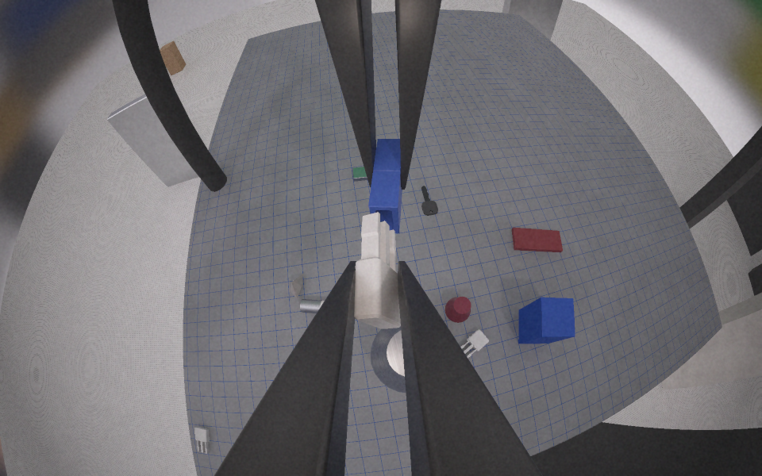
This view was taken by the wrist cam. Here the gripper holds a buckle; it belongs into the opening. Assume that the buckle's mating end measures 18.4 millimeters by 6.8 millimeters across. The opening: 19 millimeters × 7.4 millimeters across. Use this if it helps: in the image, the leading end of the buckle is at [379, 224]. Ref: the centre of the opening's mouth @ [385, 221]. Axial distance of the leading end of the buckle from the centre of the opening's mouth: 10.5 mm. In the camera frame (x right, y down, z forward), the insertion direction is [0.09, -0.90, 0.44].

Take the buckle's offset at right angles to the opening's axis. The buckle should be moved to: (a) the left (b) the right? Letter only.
b
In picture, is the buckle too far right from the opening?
No
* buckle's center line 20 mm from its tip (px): [379, 271]
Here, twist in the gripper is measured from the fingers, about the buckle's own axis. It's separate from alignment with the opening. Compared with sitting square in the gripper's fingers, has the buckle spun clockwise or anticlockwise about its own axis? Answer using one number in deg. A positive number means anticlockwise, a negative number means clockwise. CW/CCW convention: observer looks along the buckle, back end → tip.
25
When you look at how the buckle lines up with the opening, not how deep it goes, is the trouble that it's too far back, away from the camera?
No
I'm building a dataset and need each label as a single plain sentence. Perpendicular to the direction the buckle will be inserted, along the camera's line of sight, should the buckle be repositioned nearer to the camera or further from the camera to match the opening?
It should be repositioned further from the camera.
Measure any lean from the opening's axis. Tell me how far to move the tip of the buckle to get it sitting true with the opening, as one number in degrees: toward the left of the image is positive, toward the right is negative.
-5°
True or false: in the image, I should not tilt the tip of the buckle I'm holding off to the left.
True
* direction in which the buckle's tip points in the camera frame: [0.00, -0.89, 0.46]
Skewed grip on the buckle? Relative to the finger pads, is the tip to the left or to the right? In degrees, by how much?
0°
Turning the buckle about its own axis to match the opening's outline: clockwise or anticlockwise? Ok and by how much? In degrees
20° clockwise
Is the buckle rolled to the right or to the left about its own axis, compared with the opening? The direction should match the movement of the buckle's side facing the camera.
left
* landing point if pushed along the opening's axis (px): [381, 202]
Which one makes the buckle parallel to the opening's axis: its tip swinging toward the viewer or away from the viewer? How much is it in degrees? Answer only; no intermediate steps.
2° toward
